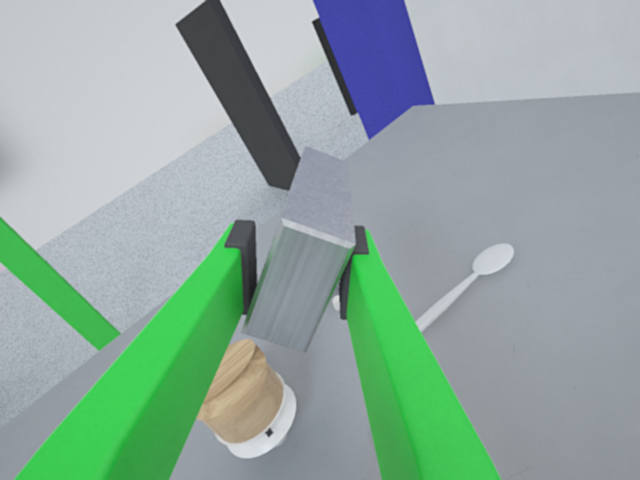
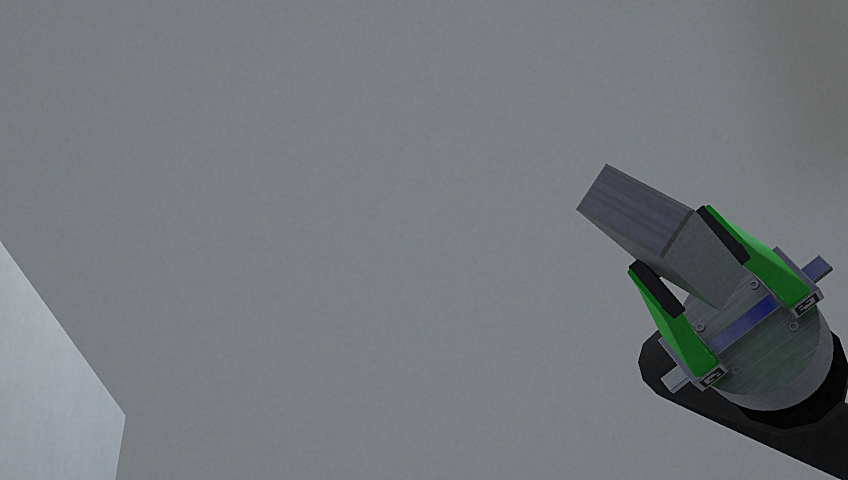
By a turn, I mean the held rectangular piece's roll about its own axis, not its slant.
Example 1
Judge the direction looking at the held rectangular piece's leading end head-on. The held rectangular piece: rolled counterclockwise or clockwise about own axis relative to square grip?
Counterclockwise
